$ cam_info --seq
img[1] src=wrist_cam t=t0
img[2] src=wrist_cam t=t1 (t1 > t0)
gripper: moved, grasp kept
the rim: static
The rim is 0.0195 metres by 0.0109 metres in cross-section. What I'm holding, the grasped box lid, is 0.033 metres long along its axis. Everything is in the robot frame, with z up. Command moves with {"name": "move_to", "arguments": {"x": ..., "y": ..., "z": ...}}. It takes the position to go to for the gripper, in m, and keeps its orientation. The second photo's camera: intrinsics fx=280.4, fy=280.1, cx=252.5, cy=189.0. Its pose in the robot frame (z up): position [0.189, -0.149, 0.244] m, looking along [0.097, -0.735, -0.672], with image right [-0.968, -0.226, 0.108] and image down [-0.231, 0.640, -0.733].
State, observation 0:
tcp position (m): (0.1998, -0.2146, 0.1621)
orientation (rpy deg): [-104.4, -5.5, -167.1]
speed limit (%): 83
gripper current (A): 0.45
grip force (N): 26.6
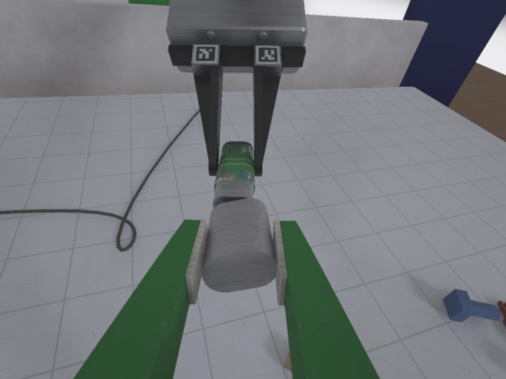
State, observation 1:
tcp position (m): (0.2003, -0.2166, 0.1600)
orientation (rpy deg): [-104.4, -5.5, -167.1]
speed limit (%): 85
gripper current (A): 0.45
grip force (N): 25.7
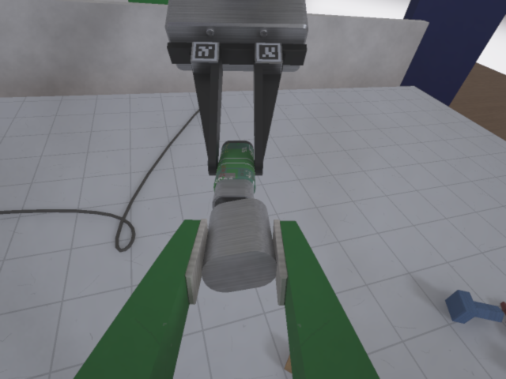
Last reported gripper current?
0.45 A
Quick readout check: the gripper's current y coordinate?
-0.2166 m
